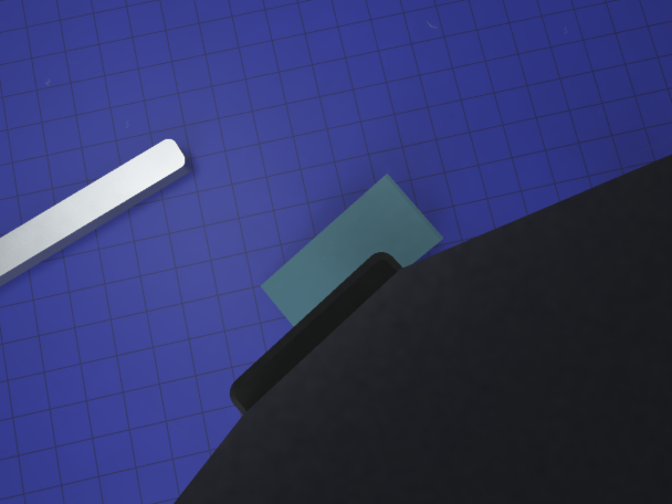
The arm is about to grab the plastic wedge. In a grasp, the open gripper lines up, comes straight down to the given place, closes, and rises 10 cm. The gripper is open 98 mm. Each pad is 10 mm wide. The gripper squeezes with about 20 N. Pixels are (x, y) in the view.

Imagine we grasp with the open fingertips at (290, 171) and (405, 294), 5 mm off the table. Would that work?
Yes.
